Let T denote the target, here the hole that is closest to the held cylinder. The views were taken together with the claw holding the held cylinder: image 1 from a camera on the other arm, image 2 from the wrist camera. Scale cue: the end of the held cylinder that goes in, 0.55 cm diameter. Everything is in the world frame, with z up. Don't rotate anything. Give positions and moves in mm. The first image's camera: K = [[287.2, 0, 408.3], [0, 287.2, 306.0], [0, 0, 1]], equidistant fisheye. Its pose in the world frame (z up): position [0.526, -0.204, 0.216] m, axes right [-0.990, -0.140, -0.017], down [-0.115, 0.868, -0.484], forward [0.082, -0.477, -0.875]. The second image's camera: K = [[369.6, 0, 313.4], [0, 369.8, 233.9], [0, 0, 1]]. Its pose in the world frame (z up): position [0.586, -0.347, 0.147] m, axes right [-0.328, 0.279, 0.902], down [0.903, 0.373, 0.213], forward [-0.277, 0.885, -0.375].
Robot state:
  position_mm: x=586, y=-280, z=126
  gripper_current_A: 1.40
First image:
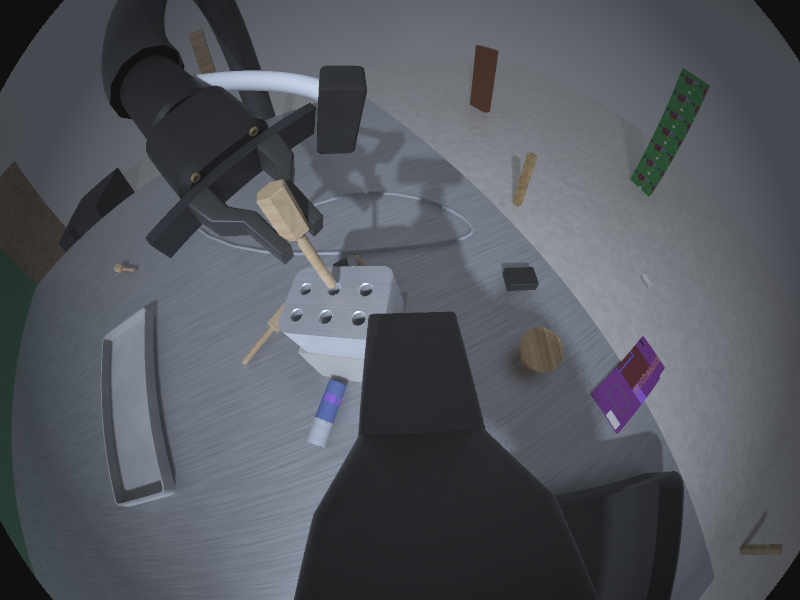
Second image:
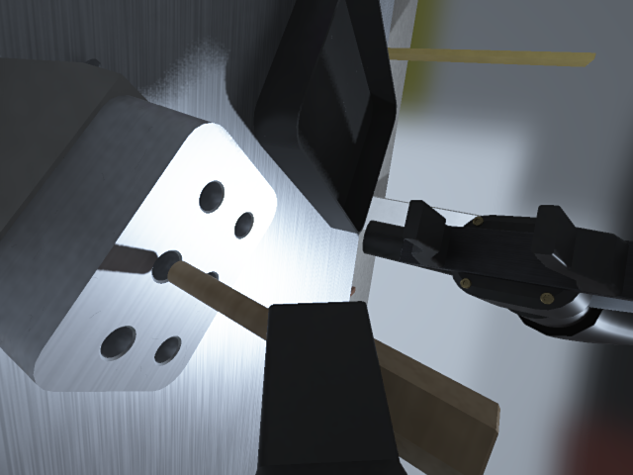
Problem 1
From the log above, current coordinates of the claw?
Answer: x=586, y=-280, z=126
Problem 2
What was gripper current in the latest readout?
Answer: 1.40 A
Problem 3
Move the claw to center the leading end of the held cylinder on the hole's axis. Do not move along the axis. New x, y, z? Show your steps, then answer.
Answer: Now at x=586, y=-280, z=126
Move by x=0, y=1, z=0
x: 586 + 0 = 586
y: -280 + 1 = -279
z: 126 + 0 = 126
So: x=586, y=-279, z=126
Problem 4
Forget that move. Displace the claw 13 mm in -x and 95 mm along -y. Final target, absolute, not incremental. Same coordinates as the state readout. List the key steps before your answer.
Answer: Now at x=586, y=-280, z=126
Move by x=-13, y=-95, z=0
x: 586 - 13 = 573
y: -280 - 95 = -375
z: 126 + 0 = 126
So: x=573, y=-375, z=126
